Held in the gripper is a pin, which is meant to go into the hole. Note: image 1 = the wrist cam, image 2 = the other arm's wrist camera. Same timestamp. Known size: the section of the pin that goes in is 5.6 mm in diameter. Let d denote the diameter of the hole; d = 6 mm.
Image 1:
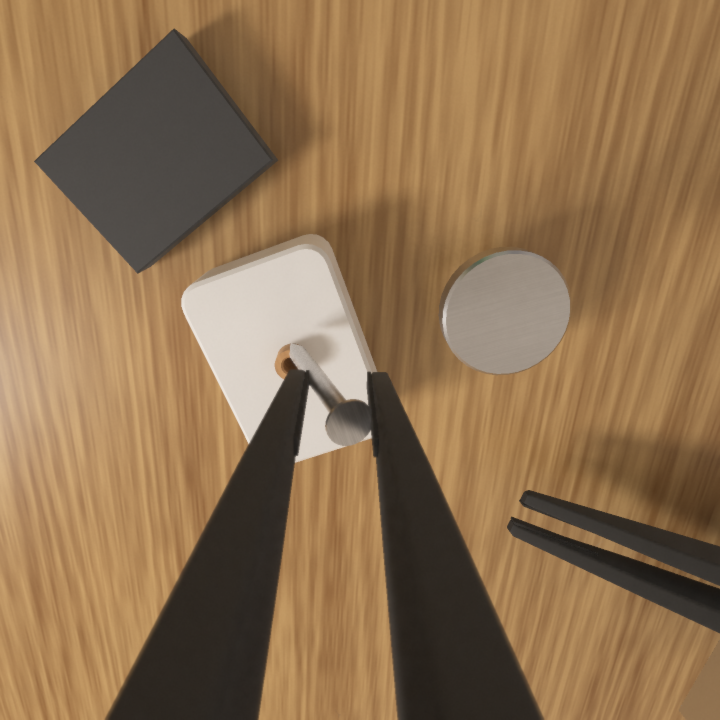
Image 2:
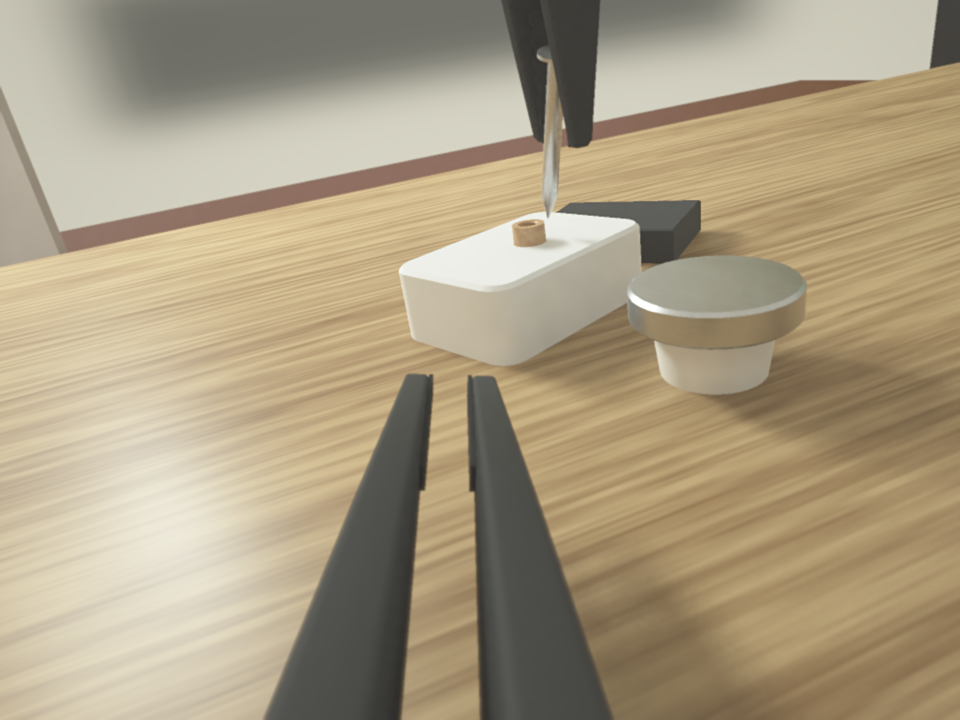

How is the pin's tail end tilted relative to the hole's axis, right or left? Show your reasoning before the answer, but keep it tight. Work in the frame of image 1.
Leading end at (291, 344)
50 mm back along its center line: (342, 412)
If it were straight, that would be at (271, 413)
The difference has a component of 68.0 px right
At about 4.05 px/mm, that's 68.0 / 4.05 = 16.8 mm
Its tail end leans asin(16.8 / 50) = 20° that way, so its leading end points left
Final answer: Right
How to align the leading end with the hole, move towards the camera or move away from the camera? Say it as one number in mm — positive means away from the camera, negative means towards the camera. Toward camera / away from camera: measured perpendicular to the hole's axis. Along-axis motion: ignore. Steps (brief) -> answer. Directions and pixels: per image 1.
Image 1: leading end at (291, 344), hole at (291, 366)
Image 2: leading end at (548, 217), hole at (527, 223)
Let g be the gap along the axis, d the offset away from image 1's camera, and s the offset to the right in image 1
s ≈ -1.9 mm
In image 1 it looks -6.9 mm out along the axis: 0.39 g + 0.92 d + 0.01 s = -6.9
In image 2 it looks 1.1 mm out along the axis: 0.97 g - 0.04 d - 0.24 s = 1.1
Solving: g = 0.3 mm, d = -7.6 mm
Final answer: 7.6
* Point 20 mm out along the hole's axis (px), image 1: (285, 390)
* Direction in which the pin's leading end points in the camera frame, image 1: [-0.37, -0.36, 0.86]
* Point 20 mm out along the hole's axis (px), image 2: (521, 164)
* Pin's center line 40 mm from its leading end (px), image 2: (554, 106)
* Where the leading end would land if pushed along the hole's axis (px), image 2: (548, 218)
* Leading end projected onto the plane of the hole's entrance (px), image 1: (291, 344)
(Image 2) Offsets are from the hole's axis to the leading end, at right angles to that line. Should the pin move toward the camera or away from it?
toward
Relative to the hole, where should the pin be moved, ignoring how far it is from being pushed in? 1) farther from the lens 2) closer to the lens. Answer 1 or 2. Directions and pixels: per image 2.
2
